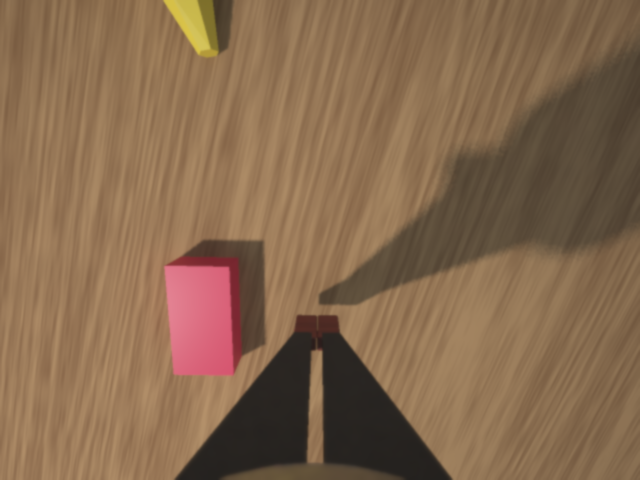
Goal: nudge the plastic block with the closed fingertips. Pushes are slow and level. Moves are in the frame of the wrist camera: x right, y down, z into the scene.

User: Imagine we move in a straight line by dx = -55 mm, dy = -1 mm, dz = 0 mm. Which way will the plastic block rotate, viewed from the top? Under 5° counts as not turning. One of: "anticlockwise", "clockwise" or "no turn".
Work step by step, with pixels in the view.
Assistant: The push goes from [317, 320] to [213, 318].
In the view, it goes mostly left.
The center of mass is at [206, 315]. Projected to the push's height, it's at [203, 318].
The push's line passes through the center of mass.
Pushing left, through the center of mass, slides it with almost no turn.
Answer: no turn

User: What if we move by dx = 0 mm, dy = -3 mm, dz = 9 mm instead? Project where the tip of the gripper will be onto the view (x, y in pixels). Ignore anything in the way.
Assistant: [317, 311]
